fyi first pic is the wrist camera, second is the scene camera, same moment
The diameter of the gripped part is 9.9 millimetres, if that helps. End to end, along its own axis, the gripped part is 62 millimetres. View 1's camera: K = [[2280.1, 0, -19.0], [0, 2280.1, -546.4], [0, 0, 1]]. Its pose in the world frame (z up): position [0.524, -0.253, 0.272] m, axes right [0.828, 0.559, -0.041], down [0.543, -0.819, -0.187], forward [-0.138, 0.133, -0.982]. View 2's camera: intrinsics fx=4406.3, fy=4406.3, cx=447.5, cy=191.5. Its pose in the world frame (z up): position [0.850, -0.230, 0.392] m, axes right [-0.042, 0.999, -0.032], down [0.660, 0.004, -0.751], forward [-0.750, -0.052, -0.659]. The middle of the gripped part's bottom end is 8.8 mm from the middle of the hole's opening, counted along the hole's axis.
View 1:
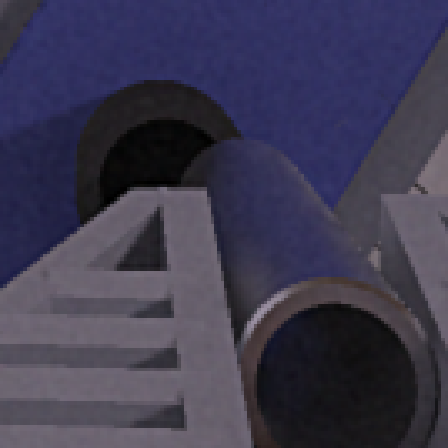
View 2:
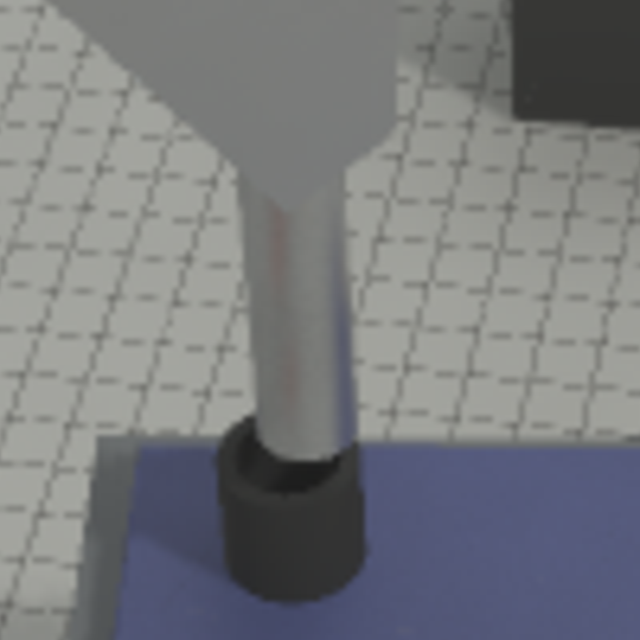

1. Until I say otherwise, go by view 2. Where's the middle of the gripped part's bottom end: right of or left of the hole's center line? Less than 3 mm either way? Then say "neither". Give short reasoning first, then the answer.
Leading end at [308, 424], hole at [288, 456]
Gap along the axis ≈ 8.8 mm
Pushed straight in, it lands at [312, 488]
Its miss has a component of 22.3 px right
Scale that way ≈ 10.2 px/mm
Offset = 22.3 / 10.2 = 2.2 mm
=> neither
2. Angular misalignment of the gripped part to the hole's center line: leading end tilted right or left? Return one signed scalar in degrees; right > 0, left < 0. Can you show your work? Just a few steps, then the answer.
Leading end at [308, 424]
20 mm back along its center line: [297, 271]
If it were straight, that would be at [297, 271]
The difference has a component of 0.0 px right
At about 10.71 px/mm, that's 0.0 / 10.71 = 0.0 mm
Its back end leans asin(0.0 / 20) = 0° that way
=> 0
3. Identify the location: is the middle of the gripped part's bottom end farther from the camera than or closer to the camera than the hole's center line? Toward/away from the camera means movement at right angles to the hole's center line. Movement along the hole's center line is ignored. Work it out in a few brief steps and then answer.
Leading end at [308, 424], hole at [288, 456]
Gap along the axis ≈ 8.8 mm
Pushed straight in, it lands at [312, 488]
Its miss has a component of 34.6 px closer to the camera
Scale that way ≈ 7.19 px/mm
Offset = 34.6 / 7.19 = 4.8 mm
=> Closer
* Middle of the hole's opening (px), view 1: [166, 189]
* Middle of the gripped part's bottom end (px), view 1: [242, 208]
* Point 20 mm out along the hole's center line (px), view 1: [178, 226]
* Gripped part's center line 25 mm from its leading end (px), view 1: [271, 262]
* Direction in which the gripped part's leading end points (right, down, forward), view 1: [0.04, 0.19, 0.98]
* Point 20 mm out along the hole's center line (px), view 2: [276, 307]
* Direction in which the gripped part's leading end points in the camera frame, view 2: [0.03, 0.75, 0.66]
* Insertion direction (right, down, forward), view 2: [0.03, 0.75, 0.66]
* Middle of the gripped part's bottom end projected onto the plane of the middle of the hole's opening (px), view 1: [234, 192]
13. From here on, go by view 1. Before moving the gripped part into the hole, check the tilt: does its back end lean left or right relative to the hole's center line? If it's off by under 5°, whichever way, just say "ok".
ok
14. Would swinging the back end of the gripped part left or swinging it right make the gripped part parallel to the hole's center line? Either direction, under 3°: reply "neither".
neither
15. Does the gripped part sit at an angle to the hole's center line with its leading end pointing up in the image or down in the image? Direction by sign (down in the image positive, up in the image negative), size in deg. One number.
0
